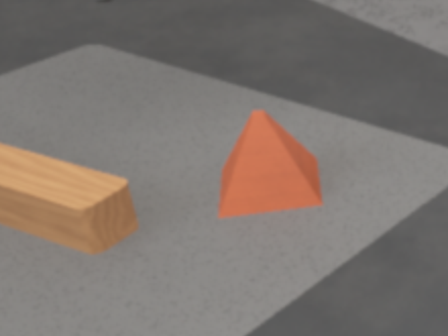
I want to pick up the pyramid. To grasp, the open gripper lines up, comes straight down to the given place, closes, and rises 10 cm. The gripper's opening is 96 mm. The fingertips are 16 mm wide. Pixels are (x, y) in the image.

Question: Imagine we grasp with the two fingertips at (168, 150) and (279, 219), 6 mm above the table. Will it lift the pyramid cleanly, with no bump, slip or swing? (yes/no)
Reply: no
